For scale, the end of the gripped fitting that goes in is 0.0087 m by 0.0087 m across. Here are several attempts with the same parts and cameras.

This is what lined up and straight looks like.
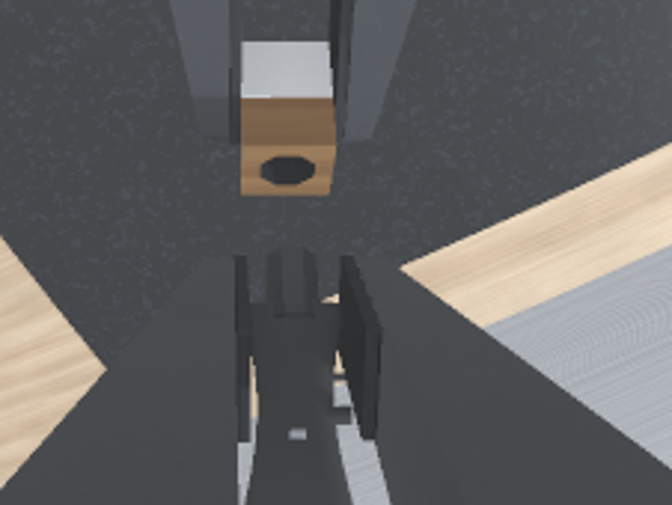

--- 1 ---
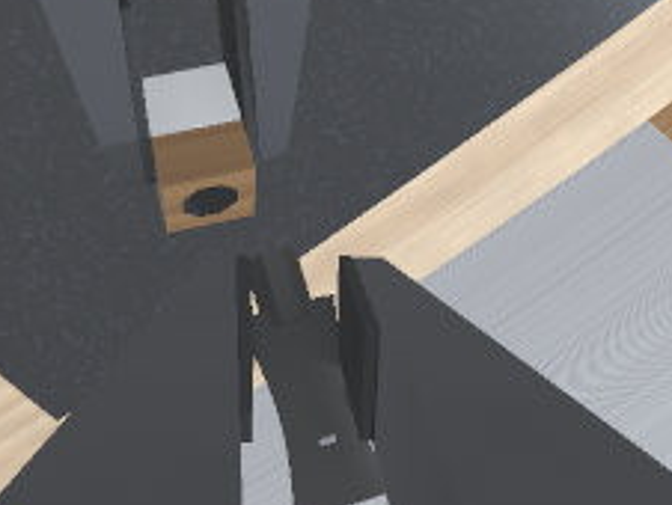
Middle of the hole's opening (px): [210, 201]

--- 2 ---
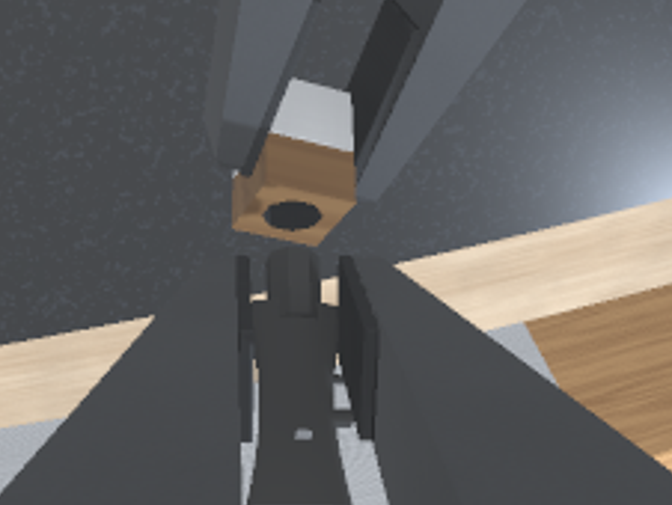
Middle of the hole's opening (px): [292, 216]

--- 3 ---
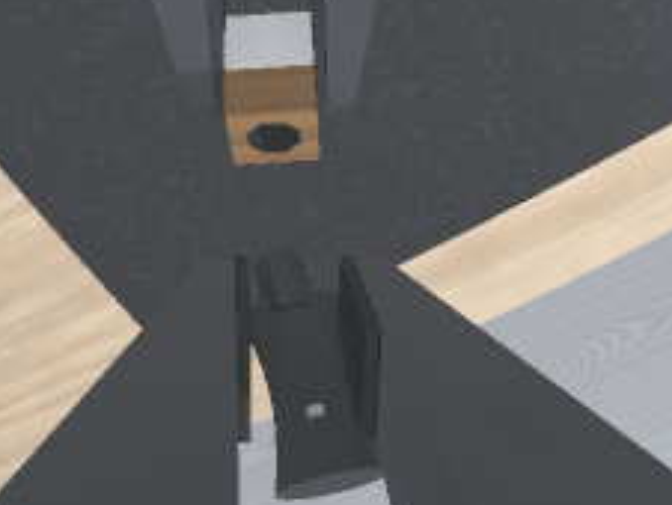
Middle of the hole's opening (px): [274, 138]

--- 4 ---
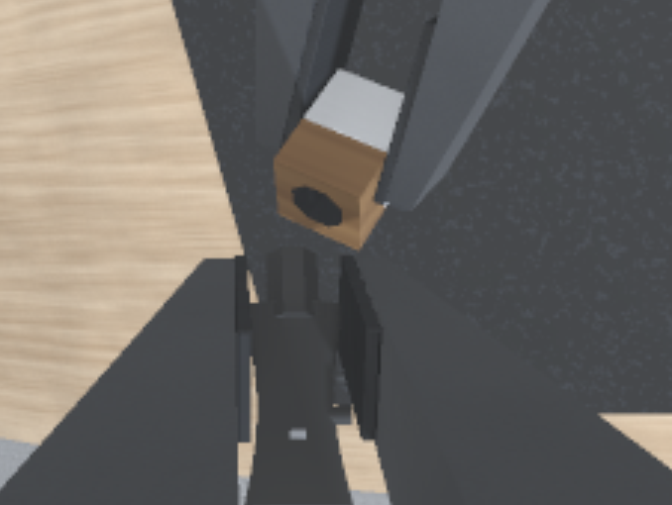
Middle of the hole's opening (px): [317, 206]

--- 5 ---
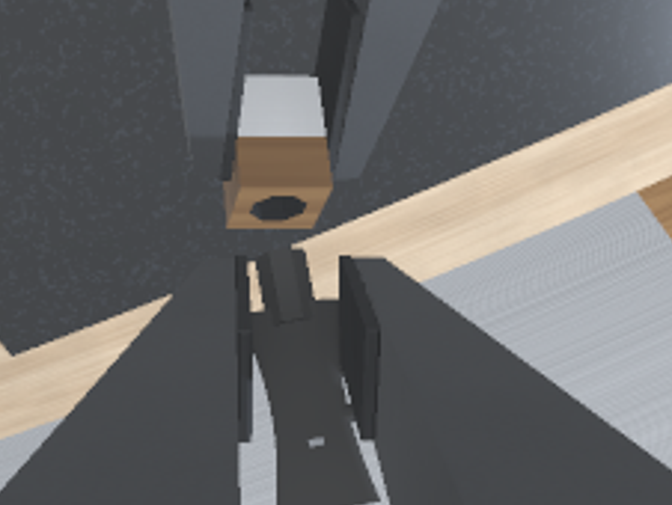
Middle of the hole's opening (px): [278, 208]

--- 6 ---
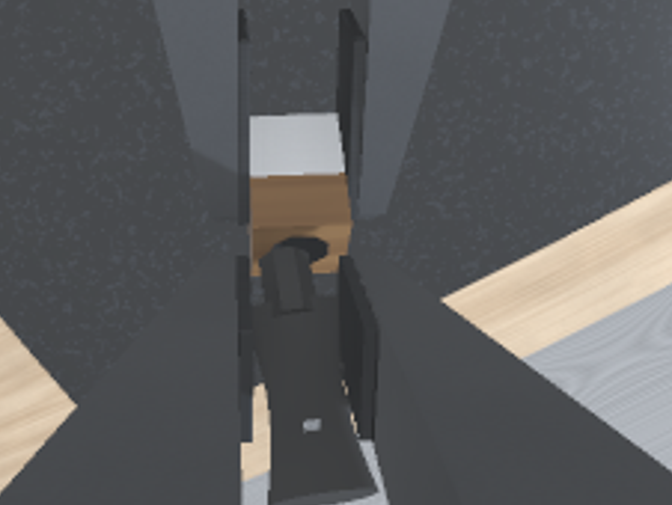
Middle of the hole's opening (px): [300, 251]

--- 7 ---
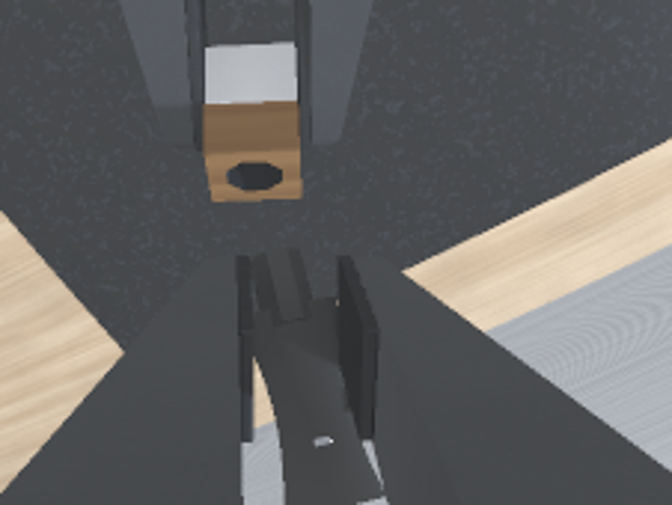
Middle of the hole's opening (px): [254, 176]
